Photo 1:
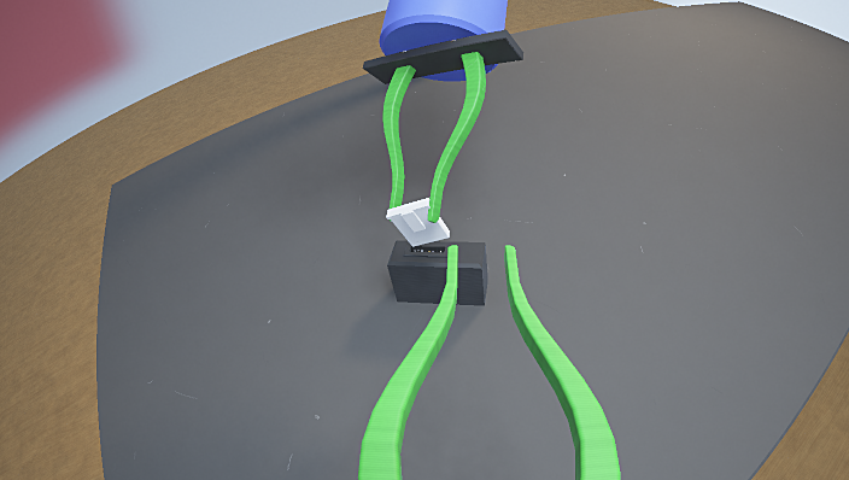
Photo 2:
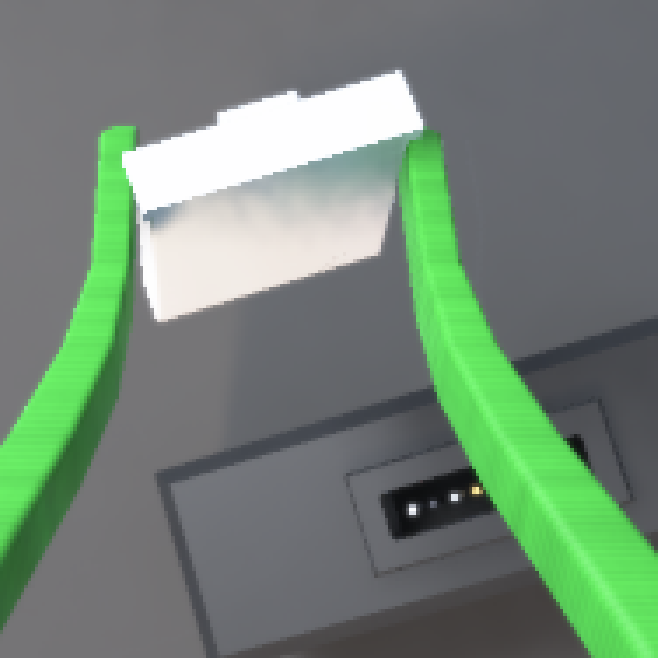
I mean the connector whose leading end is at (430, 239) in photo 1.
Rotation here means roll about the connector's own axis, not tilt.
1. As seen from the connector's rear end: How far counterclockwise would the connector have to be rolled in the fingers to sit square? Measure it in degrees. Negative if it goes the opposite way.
-18
